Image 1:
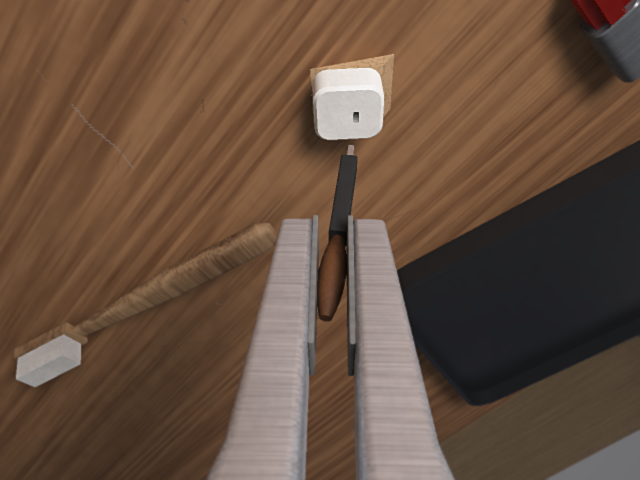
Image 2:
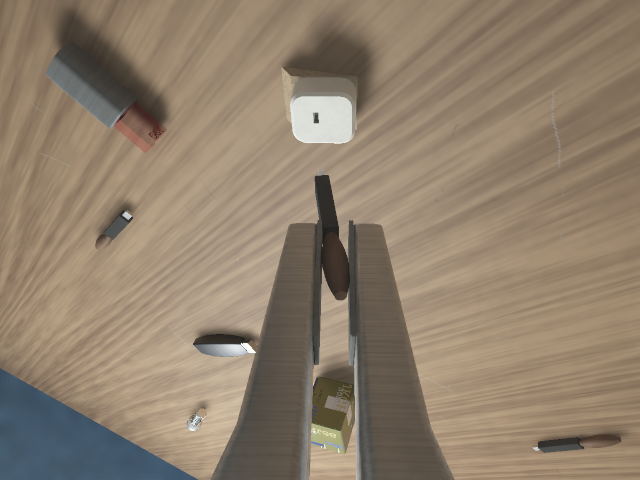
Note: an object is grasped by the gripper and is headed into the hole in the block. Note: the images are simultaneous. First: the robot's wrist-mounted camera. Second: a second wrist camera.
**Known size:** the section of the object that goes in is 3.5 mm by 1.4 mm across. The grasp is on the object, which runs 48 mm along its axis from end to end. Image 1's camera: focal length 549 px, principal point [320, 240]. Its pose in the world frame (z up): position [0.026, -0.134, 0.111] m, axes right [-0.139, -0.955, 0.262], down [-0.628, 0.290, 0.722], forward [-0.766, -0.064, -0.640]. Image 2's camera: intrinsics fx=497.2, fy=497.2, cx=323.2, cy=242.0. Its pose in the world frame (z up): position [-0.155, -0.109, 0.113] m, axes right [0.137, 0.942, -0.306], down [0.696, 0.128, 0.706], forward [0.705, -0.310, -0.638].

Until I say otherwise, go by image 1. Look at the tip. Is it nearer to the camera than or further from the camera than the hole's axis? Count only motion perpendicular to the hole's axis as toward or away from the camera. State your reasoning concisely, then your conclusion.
Image 1: tip at [351, 149], hole at [356, 117]
Image 2: tip at [320, 175], hole at [316, 118]
Let g be the gap along the axis, d the offset away from image 1's camera, and s the offset to the right in image 1
s ≈ -2.3 mm
In image 1 it looks 7.8 mm out along the axis: 0.6 g + 0.8 d + 0.01 s = 7.8
In image 2 it looks 15.6 mm out along the axis: 0.55 g - 0.8 d + 0.22 s = 15.6
Solving: g = 20.8 mm, d = -5.8 mm
Final answer: Nearer

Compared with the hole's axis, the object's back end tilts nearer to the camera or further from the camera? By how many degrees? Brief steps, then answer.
If it were straight, the object would be seen about 40° from end-on
It's seen about 46° from end-on
Its back end leans 46 - 40 = 6° further from the camera, so its tip points nearer to the camera
Final answer: Further, 6°

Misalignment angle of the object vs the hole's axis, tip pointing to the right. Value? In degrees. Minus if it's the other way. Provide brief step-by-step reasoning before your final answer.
Tip at [351, 149]
30 mm back along its center line: [336, 247]
If it were straight, that would be at [360, 238]
The difference has a component of 25.1 px to the left
At about 4.54 px/mm, that's 25.1 / 4.54 = 5.5 mm
Its back end leans asin(5.5 / 30) = 11° that way, so its tip points to the right
Final answer: 11
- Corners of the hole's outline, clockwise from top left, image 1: [353, 112], [359, 111], [358, 122], [353, 123]
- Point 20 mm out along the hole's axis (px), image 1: [361, 163]
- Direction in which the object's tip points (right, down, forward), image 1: [0.14, -0.82, 0.56]
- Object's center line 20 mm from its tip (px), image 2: [327, 217]
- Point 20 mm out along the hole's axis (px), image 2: [310, 158]
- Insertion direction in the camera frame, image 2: [0.07, -0.73, 0.68]
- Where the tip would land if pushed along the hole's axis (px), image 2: [325, 133]
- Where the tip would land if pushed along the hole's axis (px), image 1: [346, 101]
